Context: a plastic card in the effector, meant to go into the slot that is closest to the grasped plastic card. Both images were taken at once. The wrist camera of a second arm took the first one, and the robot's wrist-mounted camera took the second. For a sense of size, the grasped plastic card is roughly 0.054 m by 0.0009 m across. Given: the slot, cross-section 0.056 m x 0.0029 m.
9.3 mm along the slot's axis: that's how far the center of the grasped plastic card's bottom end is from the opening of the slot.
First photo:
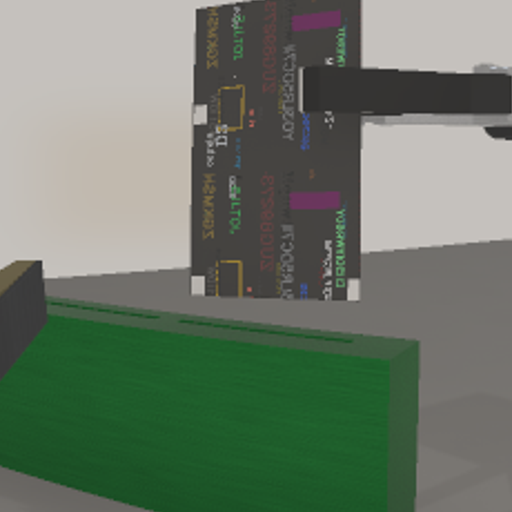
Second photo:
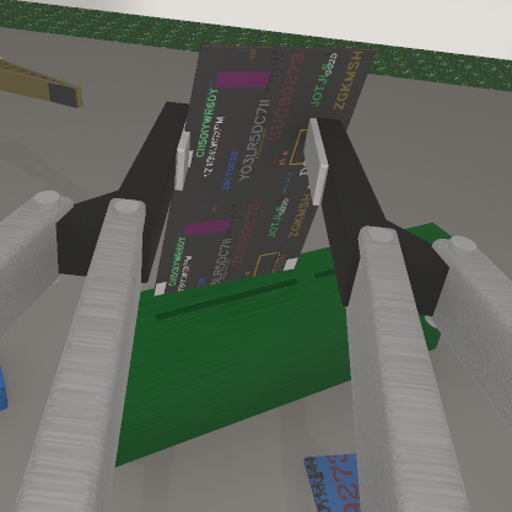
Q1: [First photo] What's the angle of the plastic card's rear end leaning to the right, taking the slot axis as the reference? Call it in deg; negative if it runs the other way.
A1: 1
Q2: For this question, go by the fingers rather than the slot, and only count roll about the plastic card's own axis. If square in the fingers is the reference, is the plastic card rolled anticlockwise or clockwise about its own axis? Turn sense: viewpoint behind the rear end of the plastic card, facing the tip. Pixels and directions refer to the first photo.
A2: Anticlockwise
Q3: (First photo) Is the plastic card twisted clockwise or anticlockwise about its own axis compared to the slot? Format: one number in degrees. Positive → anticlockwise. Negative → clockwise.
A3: 0
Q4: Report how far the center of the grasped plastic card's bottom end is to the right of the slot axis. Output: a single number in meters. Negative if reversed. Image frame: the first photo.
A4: 0.0029
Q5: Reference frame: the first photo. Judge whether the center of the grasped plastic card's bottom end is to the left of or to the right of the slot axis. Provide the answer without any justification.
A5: Right
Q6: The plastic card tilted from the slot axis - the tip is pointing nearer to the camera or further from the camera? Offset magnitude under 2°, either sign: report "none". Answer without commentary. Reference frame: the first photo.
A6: Nearer
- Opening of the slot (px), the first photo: (260, 330)
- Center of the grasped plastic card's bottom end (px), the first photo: (270, 298)
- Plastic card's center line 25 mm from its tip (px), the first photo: (271, 208)
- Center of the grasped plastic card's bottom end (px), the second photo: (228, 280)
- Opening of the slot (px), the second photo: (231, 297)
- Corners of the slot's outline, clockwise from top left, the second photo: (154, 314), (295, 277), (299, 282), (157, 320)
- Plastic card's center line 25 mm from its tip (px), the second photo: (244, 225)
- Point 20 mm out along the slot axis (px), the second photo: (236, 251)
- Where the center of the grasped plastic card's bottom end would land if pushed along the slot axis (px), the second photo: (226, 301)
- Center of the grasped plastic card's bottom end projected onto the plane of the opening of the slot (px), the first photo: (271, 331)
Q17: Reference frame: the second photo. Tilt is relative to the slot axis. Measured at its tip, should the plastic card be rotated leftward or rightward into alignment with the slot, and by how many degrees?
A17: Rightward, 7°
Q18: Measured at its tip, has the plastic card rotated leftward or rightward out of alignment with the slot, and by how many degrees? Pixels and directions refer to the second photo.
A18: Leftward, 7°
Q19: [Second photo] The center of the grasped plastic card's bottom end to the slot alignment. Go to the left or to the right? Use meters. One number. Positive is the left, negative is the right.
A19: -0.0016
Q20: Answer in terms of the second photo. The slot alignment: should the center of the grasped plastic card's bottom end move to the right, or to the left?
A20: Right
